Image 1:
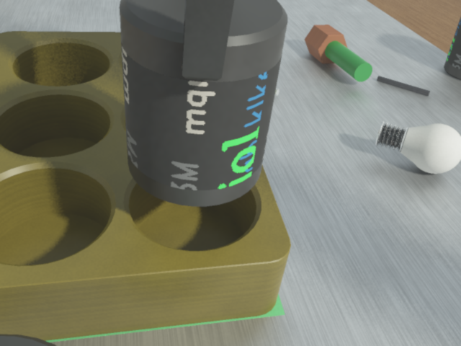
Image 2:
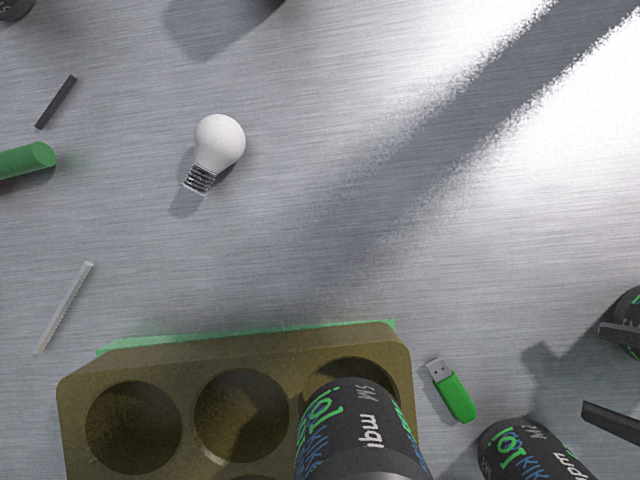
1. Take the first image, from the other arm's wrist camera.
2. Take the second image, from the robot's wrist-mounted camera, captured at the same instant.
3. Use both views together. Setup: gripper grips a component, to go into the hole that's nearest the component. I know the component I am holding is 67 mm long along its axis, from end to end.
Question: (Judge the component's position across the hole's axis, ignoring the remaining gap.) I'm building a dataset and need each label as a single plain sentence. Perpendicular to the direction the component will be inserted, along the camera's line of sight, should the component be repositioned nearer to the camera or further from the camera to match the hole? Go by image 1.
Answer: It should be repositioned nearer to the camera.
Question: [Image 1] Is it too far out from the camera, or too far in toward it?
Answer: Too far out from the camera, 1 mm.
